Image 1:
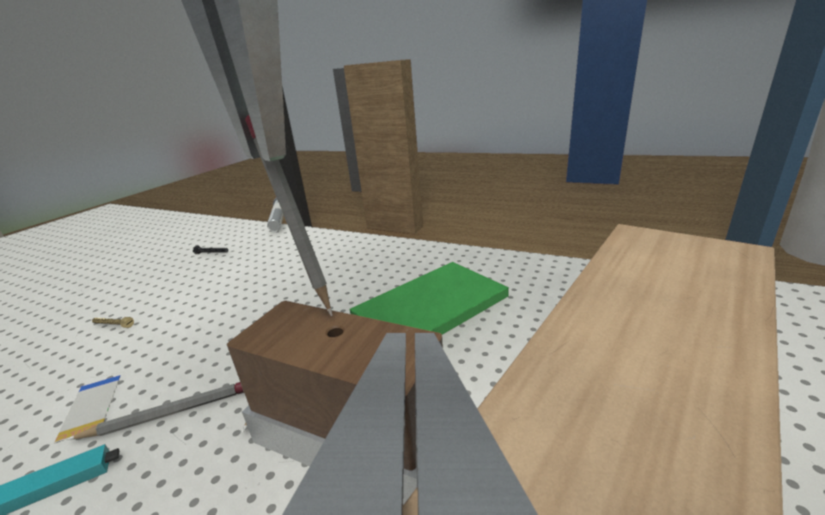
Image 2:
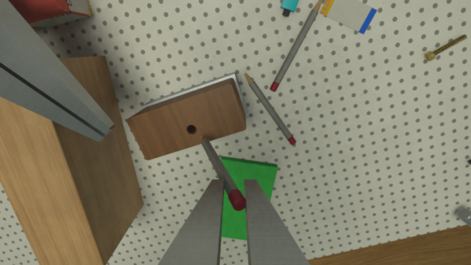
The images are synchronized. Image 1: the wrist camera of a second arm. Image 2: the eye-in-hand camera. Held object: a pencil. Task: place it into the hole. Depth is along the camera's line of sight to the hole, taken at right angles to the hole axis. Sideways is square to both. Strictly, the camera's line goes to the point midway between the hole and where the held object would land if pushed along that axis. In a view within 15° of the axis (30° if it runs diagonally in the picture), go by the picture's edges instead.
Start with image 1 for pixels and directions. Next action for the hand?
Swing the pencil's back end 9° to the right and 18° nearer to the camera, pivoting on its leading end. Move the pencil 1.1 cm nearer to the camera. Then guide it straight in.

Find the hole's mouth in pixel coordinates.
x=334, y=331

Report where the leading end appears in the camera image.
x=331, y=315

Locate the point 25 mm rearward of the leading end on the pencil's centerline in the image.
x=313, y=270

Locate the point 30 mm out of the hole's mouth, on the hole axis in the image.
x=323, y=278

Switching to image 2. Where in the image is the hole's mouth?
x=191, y=129

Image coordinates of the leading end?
x=201, y=136

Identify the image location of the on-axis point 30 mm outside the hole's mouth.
x=183, y=142

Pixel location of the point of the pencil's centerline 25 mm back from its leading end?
x=207, y=147

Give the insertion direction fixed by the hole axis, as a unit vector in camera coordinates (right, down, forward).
[0.03, -0.33, 0.94]

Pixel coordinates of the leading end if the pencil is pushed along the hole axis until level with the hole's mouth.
x=202, y=135

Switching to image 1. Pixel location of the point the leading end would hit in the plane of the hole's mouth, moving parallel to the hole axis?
x=332, y=319
